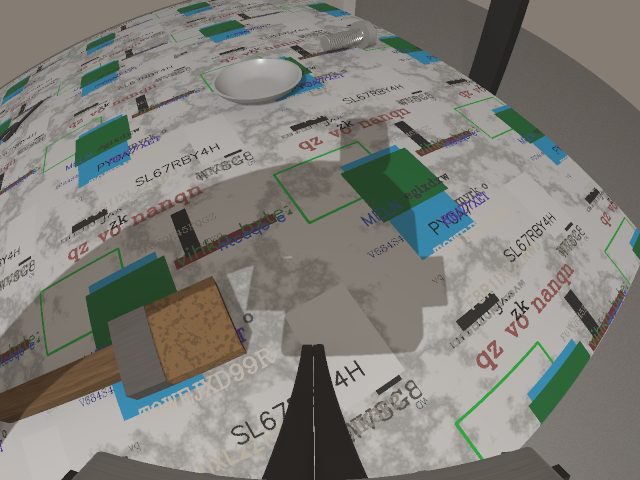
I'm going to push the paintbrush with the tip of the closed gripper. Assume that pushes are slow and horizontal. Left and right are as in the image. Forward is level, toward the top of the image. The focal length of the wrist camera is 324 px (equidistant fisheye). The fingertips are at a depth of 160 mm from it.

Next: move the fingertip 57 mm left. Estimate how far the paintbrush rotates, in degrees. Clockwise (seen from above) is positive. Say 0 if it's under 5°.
0

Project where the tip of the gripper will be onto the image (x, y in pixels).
(207, 346)
